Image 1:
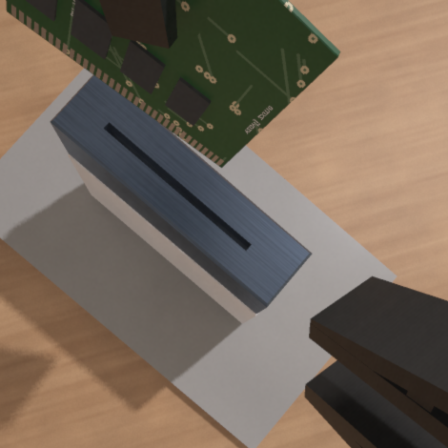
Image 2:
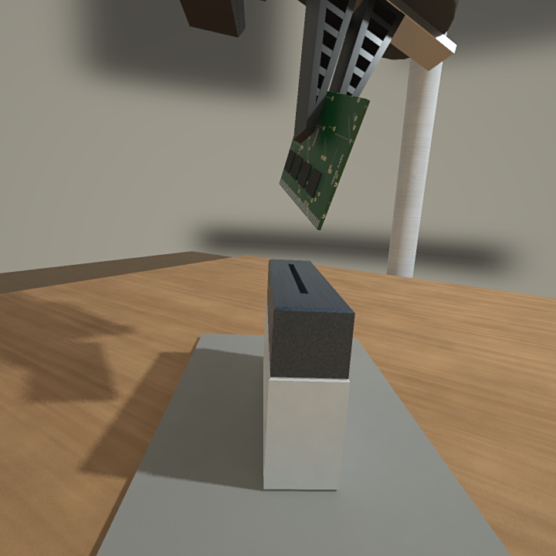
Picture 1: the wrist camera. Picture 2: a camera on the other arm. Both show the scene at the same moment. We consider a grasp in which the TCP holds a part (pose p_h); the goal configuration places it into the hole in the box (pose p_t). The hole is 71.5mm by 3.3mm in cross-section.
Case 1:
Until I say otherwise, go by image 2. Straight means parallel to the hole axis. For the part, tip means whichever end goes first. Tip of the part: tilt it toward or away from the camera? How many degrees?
Toward, 15°
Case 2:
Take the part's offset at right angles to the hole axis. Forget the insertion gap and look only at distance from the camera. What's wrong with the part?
Too far from the camera.
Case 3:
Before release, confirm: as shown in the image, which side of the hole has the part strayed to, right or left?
Left
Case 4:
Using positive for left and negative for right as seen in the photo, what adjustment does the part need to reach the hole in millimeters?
-2.1 mm
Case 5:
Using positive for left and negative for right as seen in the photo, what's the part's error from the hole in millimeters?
+2.1 mm
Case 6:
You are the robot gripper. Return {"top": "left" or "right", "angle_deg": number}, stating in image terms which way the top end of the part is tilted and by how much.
{"top": "right", "angle_deg": 15}
